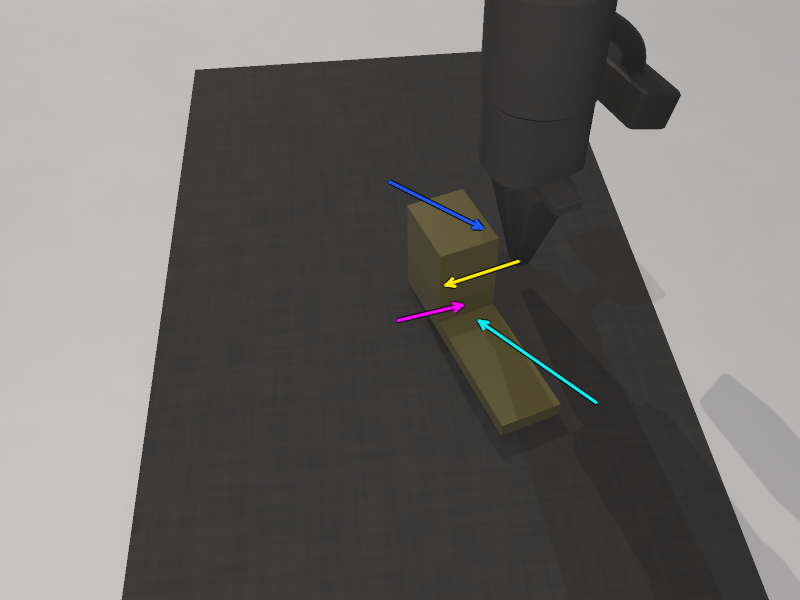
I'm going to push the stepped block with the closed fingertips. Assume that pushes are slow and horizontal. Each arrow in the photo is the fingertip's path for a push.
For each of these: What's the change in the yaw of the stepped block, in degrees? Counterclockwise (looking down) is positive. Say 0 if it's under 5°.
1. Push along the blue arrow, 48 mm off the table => -18
